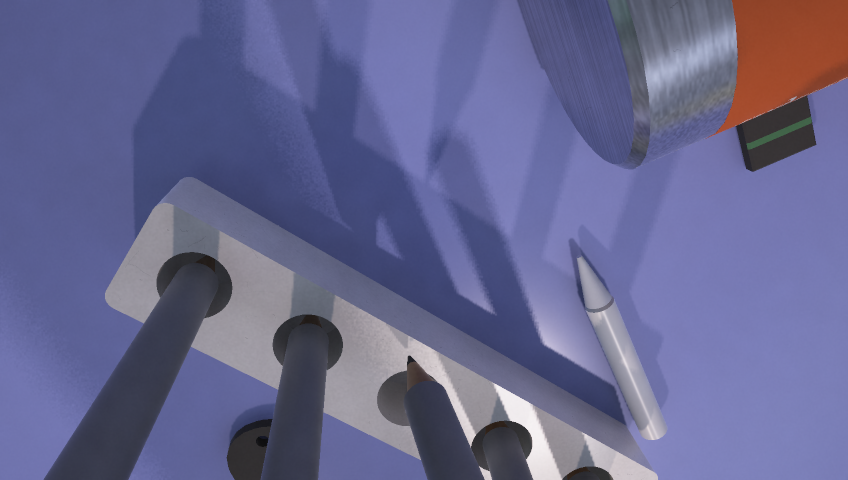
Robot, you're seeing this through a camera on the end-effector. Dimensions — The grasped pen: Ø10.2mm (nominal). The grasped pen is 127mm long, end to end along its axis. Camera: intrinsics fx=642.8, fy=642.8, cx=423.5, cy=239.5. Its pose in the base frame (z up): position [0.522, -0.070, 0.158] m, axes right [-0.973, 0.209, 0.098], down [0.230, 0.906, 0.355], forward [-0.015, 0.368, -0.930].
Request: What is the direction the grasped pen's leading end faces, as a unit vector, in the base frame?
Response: [0.12, -0.05, -0.99]

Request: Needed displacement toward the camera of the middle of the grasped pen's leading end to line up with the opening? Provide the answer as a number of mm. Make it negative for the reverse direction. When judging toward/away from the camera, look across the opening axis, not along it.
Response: -13.9

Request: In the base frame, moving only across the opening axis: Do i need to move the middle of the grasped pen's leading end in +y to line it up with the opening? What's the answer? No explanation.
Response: yes

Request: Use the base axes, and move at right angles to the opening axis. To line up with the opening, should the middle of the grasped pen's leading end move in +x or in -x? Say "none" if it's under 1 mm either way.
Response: +x

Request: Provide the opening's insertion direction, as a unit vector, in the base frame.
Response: [0.00, 0.00, -1.00]

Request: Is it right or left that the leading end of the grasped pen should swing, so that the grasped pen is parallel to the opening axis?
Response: right

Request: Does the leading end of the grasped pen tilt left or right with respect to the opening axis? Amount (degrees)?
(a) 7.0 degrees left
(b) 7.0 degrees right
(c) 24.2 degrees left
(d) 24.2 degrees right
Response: a

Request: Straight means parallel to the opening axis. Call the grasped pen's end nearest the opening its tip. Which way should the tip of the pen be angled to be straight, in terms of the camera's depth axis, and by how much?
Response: Away from the camera, 1.9°

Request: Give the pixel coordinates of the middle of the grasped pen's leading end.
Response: (409, 357)

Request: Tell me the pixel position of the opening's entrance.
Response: (409, 398)

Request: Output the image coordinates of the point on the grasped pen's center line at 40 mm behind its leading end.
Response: (450, 466)

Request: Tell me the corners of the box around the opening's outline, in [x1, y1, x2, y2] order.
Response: [376, 370, 442, 425]

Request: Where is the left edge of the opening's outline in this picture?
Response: (377, 403)

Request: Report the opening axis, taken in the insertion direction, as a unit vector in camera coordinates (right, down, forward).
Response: [-0.10, -0.36, 0.93]

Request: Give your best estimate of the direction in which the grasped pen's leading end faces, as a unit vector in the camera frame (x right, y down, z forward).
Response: [-0.22, -0.37, 0.90]

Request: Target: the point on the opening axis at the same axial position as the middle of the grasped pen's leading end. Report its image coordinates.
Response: (410, 404)

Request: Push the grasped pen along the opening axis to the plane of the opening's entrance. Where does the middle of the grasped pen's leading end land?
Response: (408, 352)

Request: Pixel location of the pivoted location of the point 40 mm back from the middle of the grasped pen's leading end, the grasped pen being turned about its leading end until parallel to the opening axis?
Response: (425, 465)
